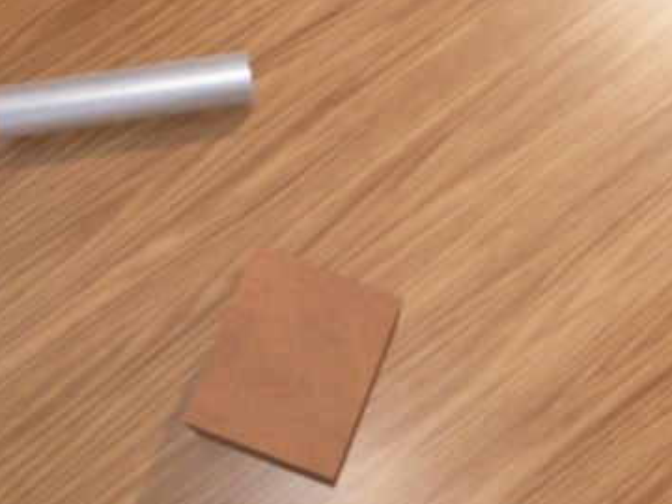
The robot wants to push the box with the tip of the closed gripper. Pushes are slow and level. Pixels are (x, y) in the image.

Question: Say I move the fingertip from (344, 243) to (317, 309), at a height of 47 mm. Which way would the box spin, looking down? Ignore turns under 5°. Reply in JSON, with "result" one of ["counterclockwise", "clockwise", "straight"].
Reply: {"result": "straight"}
